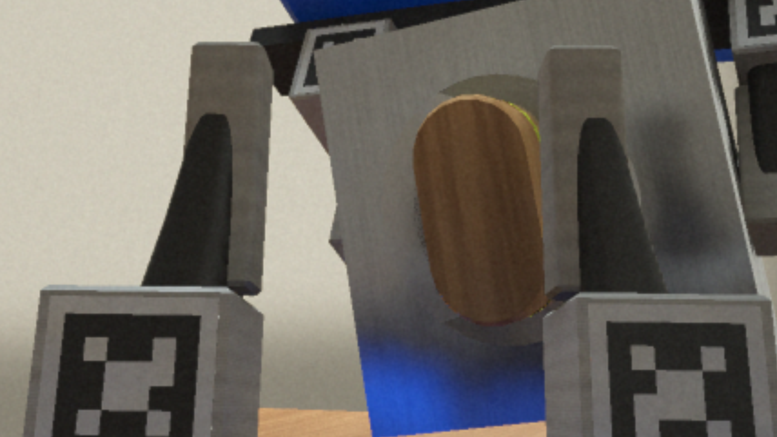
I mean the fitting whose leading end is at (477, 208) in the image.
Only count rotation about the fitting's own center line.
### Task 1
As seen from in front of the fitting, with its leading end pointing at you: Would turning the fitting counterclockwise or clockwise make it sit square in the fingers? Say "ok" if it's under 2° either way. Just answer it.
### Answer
clockwise
